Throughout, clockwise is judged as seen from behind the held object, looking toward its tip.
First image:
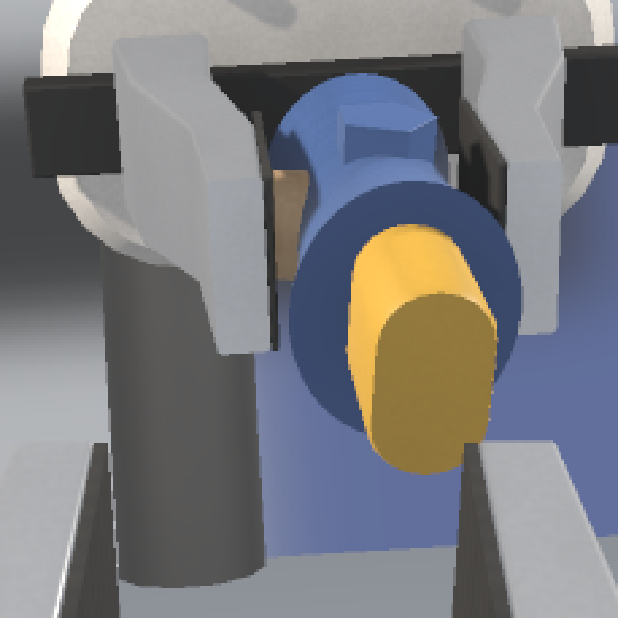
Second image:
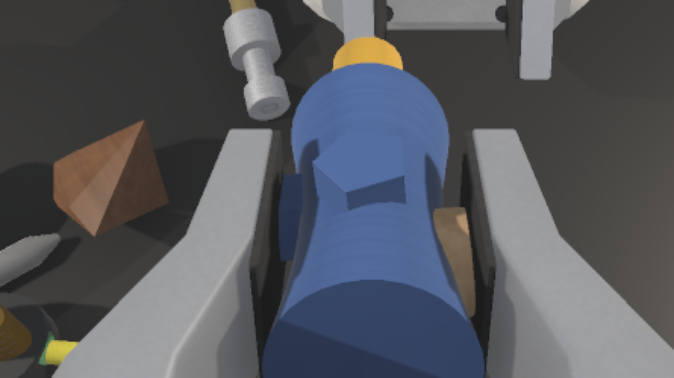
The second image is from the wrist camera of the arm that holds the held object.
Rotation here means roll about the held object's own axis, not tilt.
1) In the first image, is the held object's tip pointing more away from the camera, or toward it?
toward

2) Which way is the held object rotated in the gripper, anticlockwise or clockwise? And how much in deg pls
5° anticlockwise
